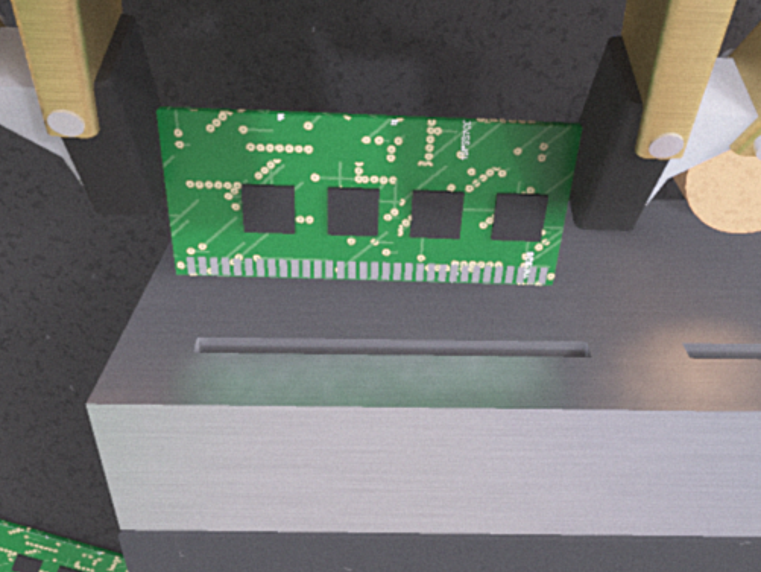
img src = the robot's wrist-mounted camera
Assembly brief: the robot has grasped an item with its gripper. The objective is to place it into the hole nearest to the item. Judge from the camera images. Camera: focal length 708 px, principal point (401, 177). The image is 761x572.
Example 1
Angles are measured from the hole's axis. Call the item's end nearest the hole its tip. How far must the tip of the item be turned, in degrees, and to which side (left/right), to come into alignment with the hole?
2 degrees, right

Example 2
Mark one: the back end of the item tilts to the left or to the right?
right

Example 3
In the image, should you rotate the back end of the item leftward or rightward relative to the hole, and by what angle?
Leftward, 2°

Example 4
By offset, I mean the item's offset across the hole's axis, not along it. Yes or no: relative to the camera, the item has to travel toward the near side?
Yes

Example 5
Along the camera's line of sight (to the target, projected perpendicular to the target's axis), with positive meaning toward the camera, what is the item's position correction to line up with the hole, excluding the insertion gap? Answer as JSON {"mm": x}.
{"mm": 8}

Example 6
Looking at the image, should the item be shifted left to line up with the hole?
No

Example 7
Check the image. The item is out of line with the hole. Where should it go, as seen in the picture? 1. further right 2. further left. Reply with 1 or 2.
1
